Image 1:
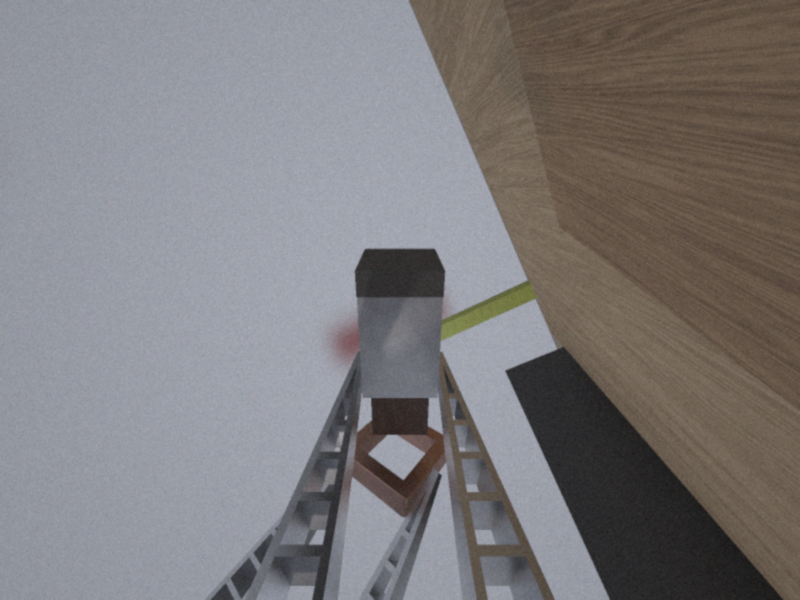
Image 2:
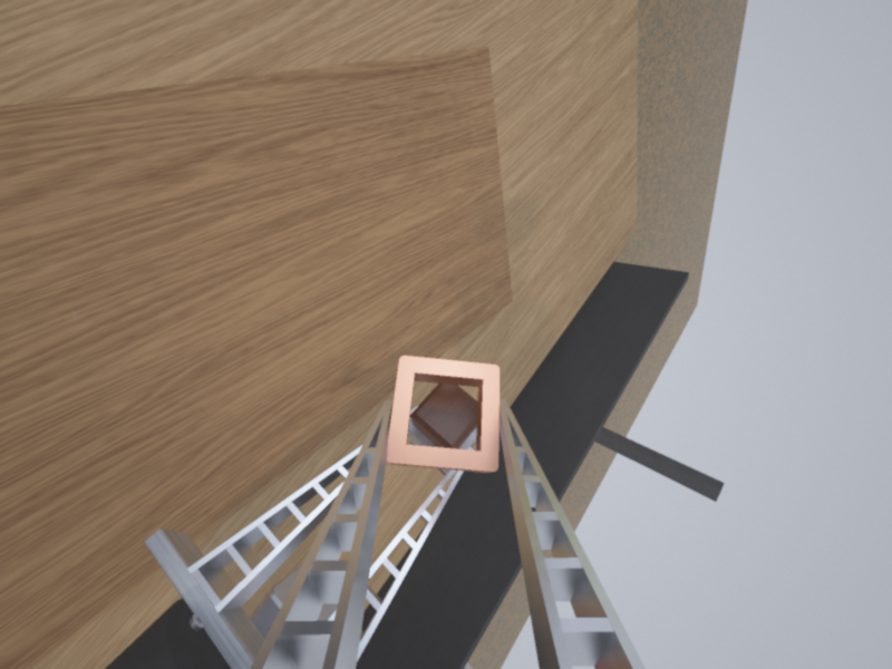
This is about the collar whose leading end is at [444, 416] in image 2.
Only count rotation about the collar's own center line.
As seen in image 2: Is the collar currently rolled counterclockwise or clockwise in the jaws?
Clockwise

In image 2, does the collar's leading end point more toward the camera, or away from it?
Away

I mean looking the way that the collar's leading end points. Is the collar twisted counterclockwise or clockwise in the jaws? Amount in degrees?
5° clockwise

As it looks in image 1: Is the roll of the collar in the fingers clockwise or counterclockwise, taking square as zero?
Counterclockwise
